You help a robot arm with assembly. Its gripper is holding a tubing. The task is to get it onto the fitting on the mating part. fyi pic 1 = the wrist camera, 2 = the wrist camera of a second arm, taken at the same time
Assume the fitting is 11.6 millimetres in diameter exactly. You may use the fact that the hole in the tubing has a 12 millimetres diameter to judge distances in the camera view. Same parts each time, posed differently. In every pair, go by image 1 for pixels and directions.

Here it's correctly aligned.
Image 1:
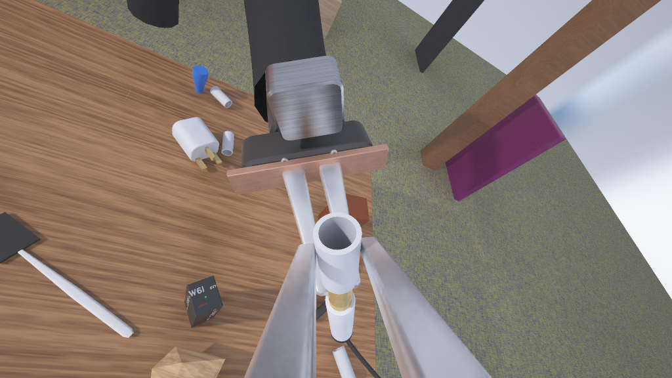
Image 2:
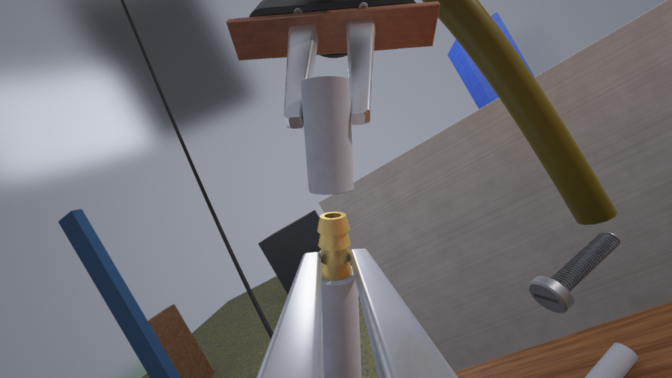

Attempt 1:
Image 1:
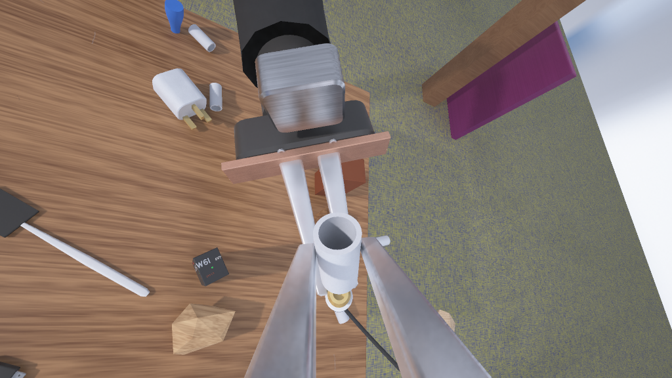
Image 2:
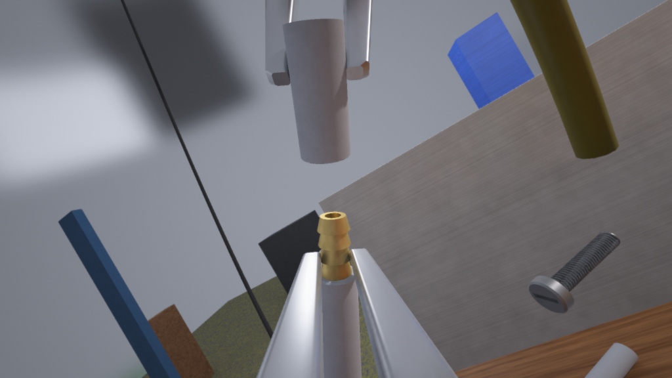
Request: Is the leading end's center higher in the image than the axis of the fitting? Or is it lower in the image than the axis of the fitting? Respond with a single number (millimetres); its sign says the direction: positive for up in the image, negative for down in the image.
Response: +5.8
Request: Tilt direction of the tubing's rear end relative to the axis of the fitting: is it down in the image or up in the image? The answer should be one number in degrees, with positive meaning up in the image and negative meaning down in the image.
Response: +15
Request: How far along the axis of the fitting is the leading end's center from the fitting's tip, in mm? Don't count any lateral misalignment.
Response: 21.2 mm
